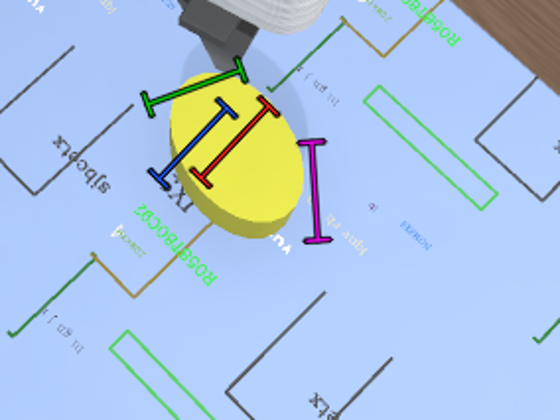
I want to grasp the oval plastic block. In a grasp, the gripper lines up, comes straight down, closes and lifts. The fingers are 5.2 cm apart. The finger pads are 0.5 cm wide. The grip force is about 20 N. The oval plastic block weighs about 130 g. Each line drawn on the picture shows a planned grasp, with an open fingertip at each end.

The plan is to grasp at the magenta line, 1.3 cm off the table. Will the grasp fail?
Yes.
